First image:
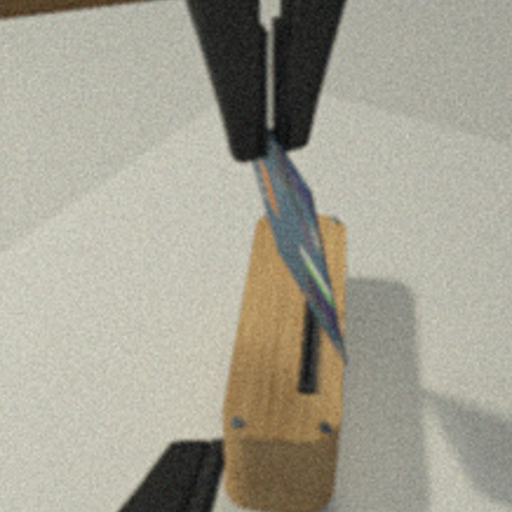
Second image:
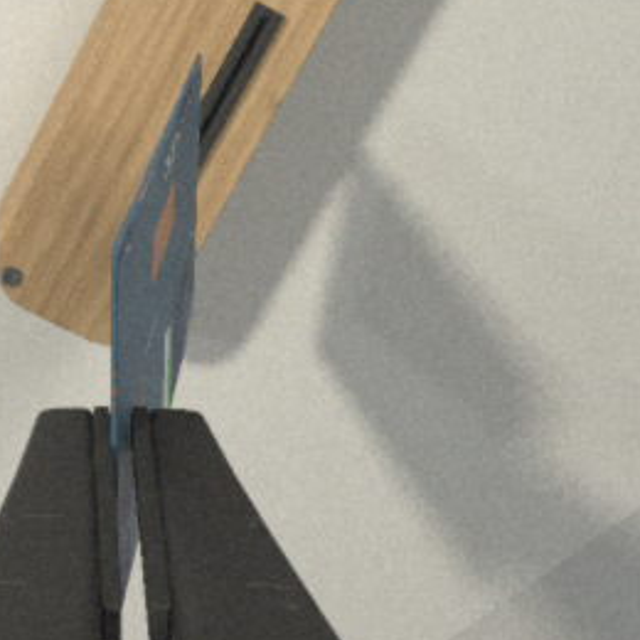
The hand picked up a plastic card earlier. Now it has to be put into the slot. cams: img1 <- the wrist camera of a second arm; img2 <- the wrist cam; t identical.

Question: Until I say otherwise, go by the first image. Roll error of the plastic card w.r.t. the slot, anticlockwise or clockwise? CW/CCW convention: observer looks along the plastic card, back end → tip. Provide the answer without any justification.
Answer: anticlockwise
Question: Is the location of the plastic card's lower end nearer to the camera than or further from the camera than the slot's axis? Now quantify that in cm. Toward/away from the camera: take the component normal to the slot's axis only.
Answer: 0.9 cm nearer
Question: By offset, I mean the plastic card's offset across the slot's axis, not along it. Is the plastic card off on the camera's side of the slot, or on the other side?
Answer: the camera's side
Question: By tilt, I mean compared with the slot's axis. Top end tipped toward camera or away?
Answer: toward
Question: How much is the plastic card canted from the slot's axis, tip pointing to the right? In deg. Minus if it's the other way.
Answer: 10
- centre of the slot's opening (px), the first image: x=310, y=330
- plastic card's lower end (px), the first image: x=310, y=305
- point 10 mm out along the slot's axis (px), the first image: x=312, y=309
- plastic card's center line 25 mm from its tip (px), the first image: x=299, y=263
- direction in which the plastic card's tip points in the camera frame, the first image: [0.11, 0.55, 0.83]
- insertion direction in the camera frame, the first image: [-0.07, 0.77, 0.63]
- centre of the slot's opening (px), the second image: x=200, y=138
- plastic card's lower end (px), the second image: x=195, y=191
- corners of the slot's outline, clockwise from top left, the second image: x=260, y=22, x=266, y=25, x=143, y=249, x=137, y=246
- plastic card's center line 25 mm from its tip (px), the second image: x=178, y=245
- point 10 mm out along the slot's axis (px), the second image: x=210, y=145
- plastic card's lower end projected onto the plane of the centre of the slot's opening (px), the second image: x=178, y=174
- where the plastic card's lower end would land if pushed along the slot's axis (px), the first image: x=308, y=346
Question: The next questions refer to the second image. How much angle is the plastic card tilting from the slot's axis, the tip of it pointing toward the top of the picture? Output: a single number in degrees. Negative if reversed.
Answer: 11
